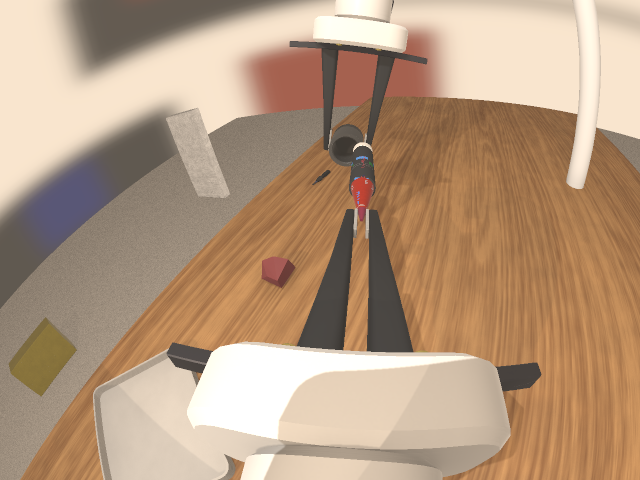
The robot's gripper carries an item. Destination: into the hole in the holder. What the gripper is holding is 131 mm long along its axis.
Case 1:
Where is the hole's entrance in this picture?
(346,150)
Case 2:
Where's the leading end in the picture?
(362,151)
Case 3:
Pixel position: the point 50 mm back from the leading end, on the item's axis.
(362,169)
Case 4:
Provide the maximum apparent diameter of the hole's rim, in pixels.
27 px
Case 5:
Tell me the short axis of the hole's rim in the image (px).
25 px
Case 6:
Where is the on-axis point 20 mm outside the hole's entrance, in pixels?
(344,156)
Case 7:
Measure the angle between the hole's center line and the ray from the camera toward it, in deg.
17 degrees
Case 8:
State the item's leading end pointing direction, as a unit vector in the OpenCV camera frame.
[0.14, -0.56, 0.82]
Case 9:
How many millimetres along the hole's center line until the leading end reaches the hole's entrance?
Unclear from this far: probably 0 to 5 mm. A closer look would help.
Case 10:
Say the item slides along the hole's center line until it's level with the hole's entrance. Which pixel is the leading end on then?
(362,151)
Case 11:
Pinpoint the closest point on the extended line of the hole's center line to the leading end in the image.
(345,150)
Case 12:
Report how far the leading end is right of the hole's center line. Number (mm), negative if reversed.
16.1
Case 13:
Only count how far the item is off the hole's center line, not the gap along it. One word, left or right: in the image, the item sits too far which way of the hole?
right
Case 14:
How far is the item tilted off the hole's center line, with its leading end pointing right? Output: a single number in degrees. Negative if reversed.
0
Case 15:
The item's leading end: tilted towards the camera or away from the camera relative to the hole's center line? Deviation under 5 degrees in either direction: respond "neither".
neither
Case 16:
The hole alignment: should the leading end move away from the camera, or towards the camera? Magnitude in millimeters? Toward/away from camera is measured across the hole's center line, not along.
away, 1.1 mm
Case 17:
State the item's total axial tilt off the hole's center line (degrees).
0 degrees
